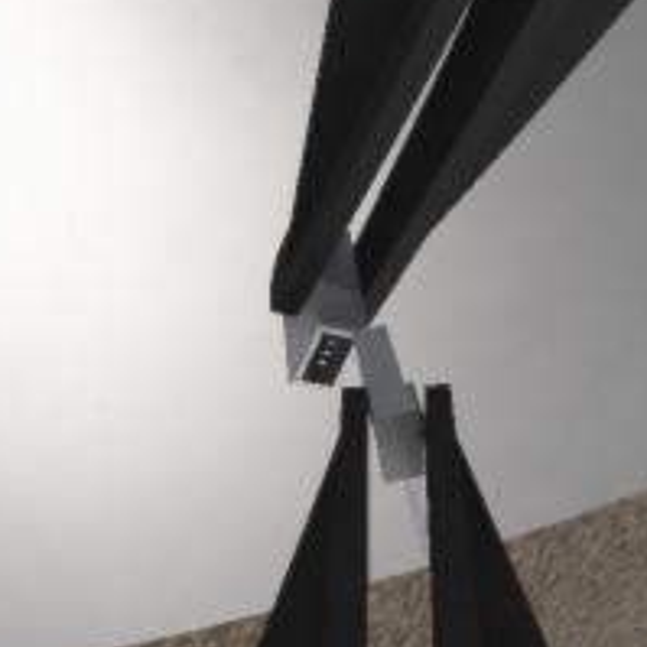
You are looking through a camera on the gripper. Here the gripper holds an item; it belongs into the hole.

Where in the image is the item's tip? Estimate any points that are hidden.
(373, 353)

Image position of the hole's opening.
(327, 360)

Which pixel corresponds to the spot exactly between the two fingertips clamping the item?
(396, 406)

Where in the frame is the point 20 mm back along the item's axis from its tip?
(399, 446)

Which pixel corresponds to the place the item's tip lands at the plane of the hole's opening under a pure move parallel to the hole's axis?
(370, 337)

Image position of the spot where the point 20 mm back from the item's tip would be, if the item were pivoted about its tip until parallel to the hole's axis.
(391, 463)

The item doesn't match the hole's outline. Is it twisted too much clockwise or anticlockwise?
anticlockwise

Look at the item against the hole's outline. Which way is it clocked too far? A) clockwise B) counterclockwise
B

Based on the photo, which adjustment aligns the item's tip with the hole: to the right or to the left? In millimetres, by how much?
left, 6.1 mm

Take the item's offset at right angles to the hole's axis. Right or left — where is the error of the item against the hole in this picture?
Right

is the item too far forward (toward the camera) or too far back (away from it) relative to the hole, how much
too far forward, 2.9 mm

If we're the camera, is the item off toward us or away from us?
toward us

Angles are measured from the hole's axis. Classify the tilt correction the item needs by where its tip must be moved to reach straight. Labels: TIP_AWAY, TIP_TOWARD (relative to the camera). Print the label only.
TIP_TOWARD

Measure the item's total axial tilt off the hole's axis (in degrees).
8°
